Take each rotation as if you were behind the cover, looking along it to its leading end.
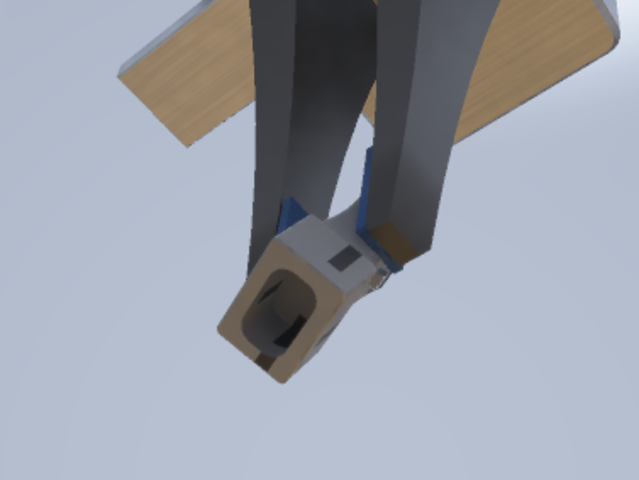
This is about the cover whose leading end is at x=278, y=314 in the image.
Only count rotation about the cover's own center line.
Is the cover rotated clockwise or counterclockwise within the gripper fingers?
clockwise
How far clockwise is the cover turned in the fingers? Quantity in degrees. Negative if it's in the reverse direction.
23
